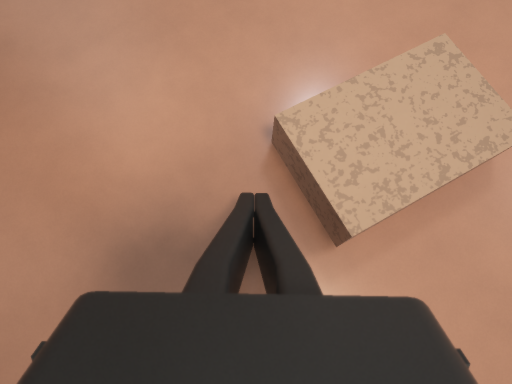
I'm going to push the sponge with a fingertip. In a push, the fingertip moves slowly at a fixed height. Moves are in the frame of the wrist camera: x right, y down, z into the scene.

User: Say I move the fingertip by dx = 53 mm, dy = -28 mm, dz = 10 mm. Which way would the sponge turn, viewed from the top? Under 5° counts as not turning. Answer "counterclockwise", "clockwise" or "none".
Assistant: none

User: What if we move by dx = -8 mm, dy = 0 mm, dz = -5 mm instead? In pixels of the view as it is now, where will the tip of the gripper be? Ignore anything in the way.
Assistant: (238, 214)
